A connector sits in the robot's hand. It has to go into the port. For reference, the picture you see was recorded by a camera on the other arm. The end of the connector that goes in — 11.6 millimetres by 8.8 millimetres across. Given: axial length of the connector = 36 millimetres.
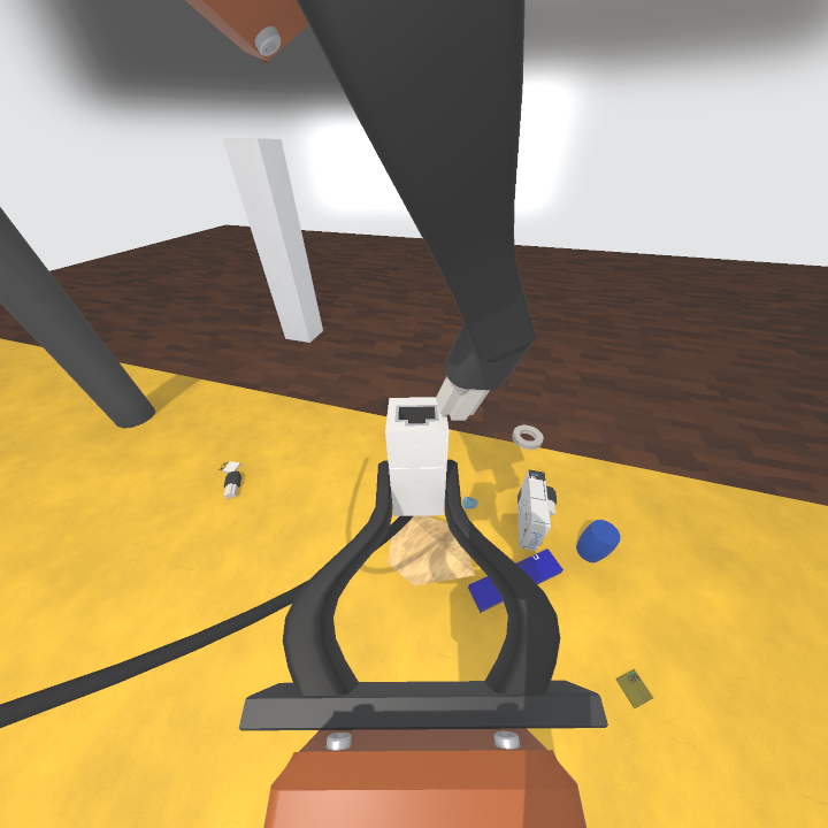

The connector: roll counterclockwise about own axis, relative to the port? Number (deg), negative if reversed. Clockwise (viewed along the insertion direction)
11

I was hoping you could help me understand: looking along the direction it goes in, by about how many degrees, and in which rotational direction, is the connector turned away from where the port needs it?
11° counterclockwise

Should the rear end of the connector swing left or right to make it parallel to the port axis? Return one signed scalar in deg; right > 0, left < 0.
-17

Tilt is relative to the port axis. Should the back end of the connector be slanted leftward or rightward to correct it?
It should be slanted leftward.

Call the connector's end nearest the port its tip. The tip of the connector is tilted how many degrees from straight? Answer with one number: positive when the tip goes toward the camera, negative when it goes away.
-15°

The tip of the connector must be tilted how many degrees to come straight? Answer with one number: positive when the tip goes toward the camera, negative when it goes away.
+15°

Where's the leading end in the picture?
(454, 407)

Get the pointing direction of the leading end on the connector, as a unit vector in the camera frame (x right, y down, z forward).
[-0.26, 0.60, 0.76]

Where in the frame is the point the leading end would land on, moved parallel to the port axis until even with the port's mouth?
(453, 412)

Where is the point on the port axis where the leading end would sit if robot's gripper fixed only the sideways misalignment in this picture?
(416, 407)

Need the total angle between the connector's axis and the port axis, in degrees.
22
